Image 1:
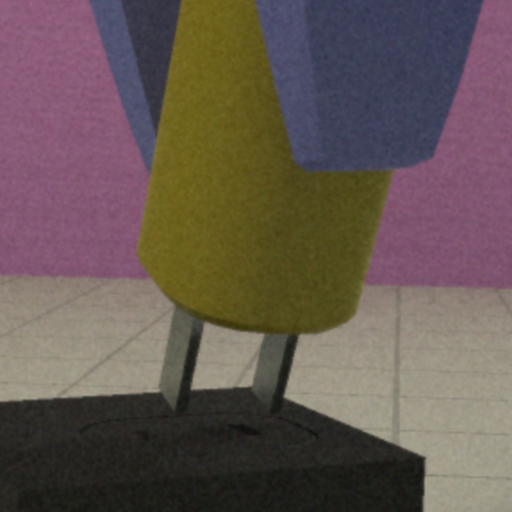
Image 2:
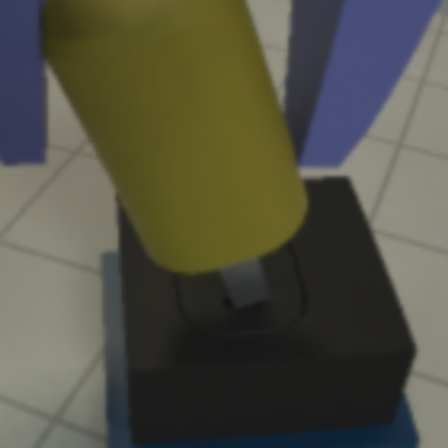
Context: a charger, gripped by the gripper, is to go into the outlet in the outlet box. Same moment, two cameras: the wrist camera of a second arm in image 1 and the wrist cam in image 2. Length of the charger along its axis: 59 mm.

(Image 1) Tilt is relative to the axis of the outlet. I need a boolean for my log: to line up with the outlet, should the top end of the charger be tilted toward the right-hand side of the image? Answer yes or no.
no

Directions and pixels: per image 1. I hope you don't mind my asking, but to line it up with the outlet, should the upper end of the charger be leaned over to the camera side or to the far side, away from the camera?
Far side

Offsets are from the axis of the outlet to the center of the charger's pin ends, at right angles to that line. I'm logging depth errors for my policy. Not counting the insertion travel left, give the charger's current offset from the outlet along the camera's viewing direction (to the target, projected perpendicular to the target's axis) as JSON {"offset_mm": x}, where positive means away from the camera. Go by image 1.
{"offset_mm": 2.2}

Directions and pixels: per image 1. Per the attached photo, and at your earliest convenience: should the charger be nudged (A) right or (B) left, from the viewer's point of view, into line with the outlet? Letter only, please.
B

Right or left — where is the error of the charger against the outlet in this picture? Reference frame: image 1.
Right
